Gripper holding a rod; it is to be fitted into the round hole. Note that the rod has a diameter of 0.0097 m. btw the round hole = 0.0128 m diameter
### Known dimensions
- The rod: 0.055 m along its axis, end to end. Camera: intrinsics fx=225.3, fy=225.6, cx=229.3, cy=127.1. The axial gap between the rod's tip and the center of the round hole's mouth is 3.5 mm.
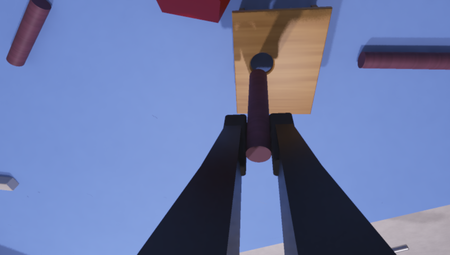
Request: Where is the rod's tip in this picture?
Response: [258, 76]
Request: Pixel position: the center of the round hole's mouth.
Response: [261, 64]
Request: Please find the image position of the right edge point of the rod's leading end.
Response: [267, 76]
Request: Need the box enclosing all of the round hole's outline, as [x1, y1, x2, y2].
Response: [250, 53, 273, 75]
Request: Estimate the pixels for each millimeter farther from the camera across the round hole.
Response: 1.7
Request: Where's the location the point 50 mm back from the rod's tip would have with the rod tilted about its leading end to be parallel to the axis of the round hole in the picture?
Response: [258, 137]
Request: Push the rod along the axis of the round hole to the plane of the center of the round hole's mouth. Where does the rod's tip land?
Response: [258, 73]
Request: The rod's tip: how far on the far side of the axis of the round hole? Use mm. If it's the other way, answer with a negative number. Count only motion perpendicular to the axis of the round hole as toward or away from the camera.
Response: 5.5
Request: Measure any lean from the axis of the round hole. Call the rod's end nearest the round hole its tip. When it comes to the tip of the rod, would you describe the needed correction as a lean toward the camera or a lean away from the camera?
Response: Away
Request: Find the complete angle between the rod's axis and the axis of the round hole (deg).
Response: 4°
